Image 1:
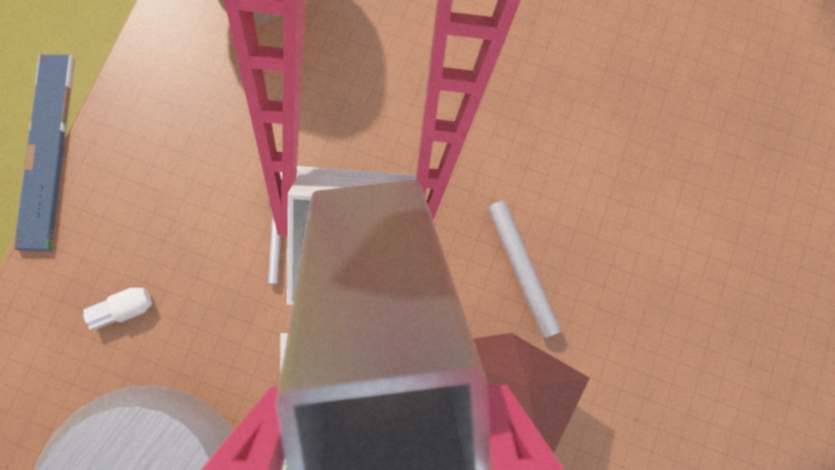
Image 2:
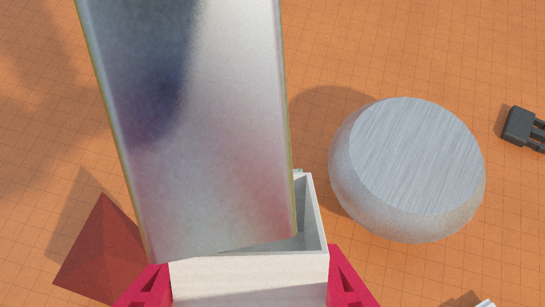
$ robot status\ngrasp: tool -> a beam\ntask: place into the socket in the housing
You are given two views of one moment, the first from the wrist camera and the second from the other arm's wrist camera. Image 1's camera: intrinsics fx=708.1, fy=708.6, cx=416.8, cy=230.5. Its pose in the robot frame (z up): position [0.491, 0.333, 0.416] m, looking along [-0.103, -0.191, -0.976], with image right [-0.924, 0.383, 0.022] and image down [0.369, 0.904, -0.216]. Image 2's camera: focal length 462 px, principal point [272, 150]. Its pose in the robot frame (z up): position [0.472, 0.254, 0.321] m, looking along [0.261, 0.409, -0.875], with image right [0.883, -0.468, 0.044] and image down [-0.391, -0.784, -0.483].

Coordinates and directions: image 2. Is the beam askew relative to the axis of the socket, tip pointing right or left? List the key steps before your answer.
Tip at [217, 207]
30 mm back along its center line: [195, 79]
If it were straight, that would be at [209, 78]
The difference has a component of 14.4 px left
At about 5.27 px/mm, that's 14.4 / 5.27 = 2.7 mm
Its back end leans asin(2.7 / 30) = 5° that way, so its tip points right
Final answer: right

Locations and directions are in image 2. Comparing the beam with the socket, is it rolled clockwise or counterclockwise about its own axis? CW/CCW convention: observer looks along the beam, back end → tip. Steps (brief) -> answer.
Across its tip, its midline runs from [149, 220] to [283, 194]
Matched to the socket, that would run from [150, 213] to [284, 200]
So it's rolled about 9° counterclockwise
Final answer: counterclockwise

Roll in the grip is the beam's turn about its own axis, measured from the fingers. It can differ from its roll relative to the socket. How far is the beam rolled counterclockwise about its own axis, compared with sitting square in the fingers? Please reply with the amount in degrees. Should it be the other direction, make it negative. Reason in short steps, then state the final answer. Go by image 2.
Across its tip, its midline runs from [149, 220] to [283, 194]
Square in the fingers, that would run from [150, 216] to [284, 197]
So it's rolled about 4° counterclockwise
Final answer: +4

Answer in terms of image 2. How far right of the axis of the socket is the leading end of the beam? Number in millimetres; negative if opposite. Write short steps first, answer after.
Tip at [217, 207], socket at [249, 209]
Gap along the axis ≈ 7.0 mm
Pushed straight in, it lands at [219, 232]
Its miss has a component of 31.0 px left
Scale that way ≈ 4.21 px/mm
Offset = 31.0 / 4.21 = 7.4 mm
Final answer: -7.4

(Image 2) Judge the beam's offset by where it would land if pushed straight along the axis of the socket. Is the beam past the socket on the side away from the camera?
No

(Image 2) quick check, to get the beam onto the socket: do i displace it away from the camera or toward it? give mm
away from the camera, 8.3 mm
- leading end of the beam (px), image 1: [371, 237]
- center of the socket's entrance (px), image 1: [347, 254]
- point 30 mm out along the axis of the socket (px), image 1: [336, 300]
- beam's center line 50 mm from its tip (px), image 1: [378, 320]
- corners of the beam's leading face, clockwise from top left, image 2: [151, 183], [270, 162], [299, 236], [147, 266]
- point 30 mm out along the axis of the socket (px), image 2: [246, 95]
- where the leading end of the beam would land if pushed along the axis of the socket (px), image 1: [372, 228]

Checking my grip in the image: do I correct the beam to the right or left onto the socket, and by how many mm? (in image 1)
Left, 5.5 mm

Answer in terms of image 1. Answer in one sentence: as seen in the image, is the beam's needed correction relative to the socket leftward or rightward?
Its needed correction is leftward.

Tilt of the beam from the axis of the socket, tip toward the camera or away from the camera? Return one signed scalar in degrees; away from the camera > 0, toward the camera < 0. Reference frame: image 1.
+1
